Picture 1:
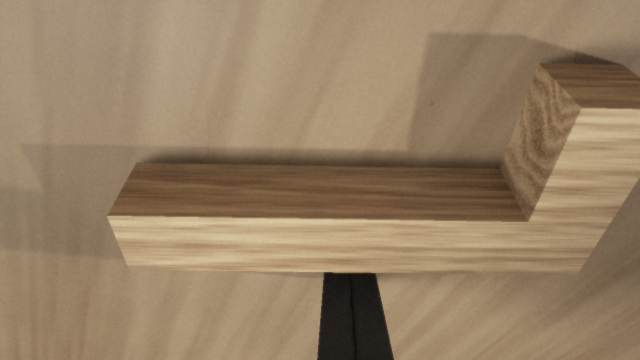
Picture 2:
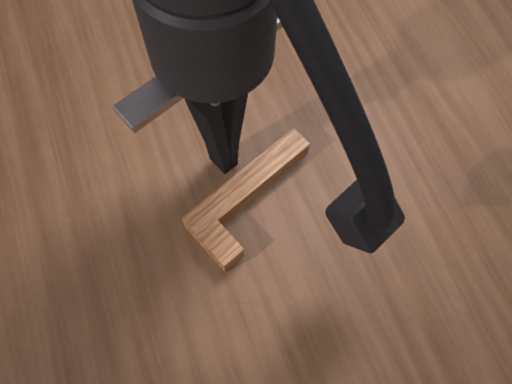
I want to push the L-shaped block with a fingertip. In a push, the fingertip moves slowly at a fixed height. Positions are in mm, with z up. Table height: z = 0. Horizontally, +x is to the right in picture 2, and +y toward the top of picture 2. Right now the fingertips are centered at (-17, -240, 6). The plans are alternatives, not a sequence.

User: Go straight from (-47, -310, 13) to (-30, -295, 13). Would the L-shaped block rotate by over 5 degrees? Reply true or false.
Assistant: false

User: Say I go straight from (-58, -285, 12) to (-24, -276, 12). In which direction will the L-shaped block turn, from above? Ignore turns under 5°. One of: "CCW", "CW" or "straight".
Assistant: CCW

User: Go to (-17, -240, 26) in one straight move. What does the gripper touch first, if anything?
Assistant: Nothing

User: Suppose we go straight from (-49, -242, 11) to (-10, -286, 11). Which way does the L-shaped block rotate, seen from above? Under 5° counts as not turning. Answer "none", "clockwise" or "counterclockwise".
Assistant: counterclockwise

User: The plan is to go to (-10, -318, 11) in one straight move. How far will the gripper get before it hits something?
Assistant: About 12 mm

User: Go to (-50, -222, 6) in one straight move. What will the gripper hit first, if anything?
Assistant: Nothing

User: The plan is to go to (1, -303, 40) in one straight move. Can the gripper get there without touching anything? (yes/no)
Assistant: no

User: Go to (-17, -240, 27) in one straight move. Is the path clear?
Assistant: Yes

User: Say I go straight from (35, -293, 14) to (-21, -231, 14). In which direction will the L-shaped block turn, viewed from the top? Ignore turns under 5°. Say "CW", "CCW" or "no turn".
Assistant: CCW

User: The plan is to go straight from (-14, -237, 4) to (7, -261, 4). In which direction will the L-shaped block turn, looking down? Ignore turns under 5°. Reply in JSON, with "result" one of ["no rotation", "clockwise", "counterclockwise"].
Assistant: {"result": "clockwise"}

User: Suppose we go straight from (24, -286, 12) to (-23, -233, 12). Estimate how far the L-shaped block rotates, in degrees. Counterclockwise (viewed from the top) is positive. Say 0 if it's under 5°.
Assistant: 35
